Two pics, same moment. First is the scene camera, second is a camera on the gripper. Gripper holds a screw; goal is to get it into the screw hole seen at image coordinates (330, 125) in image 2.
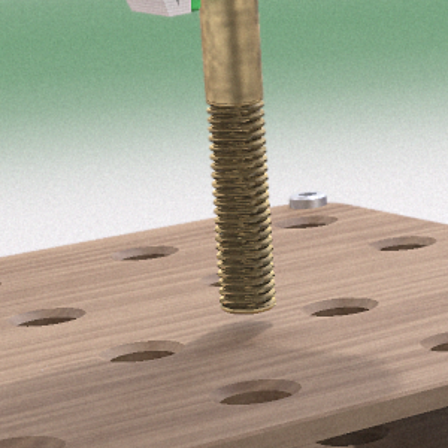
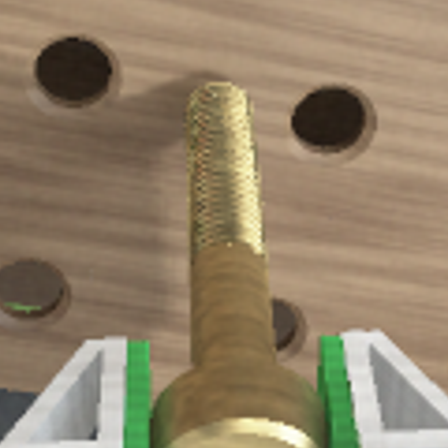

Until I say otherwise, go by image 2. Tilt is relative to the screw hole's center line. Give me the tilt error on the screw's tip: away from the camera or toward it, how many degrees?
Toward the camera, 5°
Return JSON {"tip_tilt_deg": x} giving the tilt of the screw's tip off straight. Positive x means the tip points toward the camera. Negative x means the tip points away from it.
{"tip_tilt_deg": 5}
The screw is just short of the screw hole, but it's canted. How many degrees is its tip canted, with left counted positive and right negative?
-3°
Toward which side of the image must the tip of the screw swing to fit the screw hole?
Left
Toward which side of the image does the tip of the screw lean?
Right
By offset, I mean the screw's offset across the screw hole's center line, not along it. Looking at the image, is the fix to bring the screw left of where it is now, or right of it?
The fix is to bring it right.
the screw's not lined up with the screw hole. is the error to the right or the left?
to the left
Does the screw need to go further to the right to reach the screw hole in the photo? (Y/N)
Y
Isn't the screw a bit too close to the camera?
Yes
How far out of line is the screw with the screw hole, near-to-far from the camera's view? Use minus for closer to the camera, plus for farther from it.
-6.9 mm
